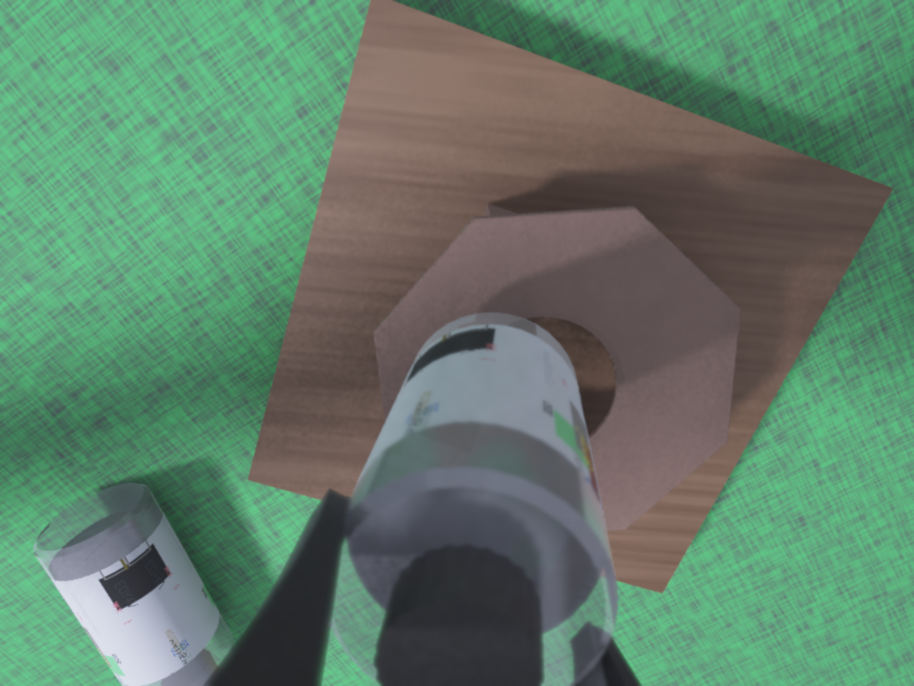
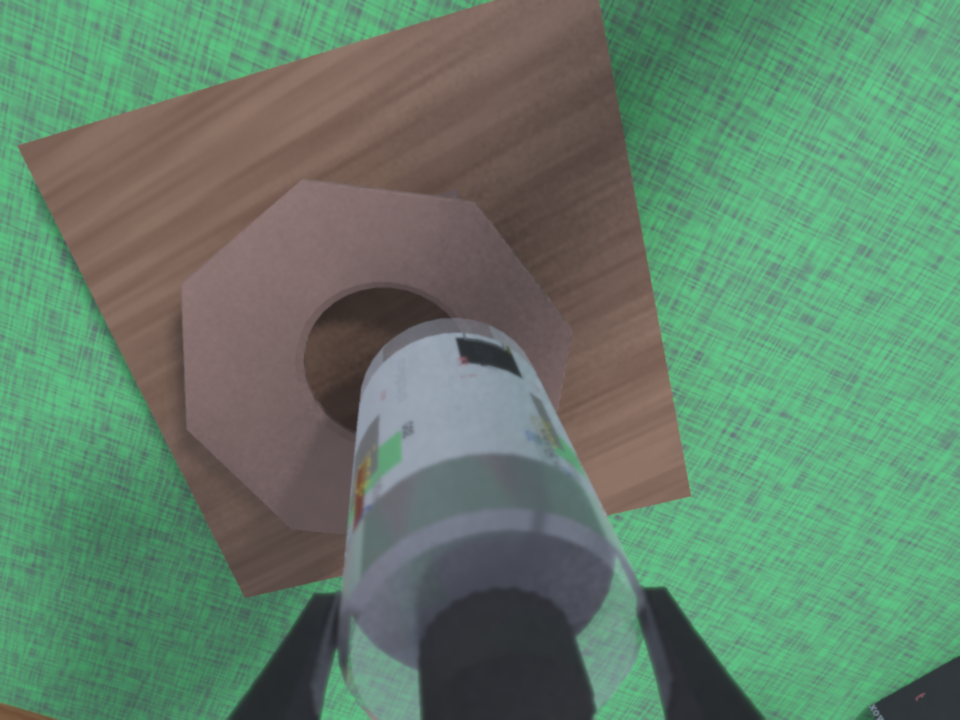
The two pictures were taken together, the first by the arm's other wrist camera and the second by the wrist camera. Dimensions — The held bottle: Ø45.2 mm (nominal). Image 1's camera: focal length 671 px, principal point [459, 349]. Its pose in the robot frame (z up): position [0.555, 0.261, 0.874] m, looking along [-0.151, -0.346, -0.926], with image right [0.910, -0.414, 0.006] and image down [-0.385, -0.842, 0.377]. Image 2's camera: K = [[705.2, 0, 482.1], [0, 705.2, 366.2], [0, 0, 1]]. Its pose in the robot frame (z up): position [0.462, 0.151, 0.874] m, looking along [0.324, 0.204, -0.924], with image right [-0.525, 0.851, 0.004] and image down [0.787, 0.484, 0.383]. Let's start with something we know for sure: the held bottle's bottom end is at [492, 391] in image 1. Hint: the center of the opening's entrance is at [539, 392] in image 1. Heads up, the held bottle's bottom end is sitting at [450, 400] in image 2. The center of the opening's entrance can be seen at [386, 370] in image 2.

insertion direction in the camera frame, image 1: [-0.01, -0.38, 0.93]
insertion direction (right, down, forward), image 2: [0.00, -0.38, 0.92]
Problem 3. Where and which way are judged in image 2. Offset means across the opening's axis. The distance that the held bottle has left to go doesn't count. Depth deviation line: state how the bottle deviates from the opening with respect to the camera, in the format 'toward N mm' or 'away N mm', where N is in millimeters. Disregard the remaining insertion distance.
toward 4.3 mm
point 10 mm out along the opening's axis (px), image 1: [544, 407]
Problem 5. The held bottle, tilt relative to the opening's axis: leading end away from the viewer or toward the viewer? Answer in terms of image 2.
away
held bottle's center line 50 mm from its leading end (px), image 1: [480, 486]
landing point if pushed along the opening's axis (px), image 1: [489, 361]
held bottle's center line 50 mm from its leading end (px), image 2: [470, 510]
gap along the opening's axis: 20.3 mm
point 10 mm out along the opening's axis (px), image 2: [382, 384]
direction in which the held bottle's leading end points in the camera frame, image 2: [-0.12, -0.38, 0.92]
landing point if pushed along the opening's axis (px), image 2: [452, 369]
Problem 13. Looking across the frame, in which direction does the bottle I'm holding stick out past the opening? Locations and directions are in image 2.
To the right.
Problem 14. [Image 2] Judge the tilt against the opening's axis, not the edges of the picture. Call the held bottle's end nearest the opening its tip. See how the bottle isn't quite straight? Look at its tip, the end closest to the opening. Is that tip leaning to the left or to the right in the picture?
Left
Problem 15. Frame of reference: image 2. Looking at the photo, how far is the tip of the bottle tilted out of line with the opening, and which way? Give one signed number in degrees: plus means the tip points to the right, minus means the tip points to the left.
-6°
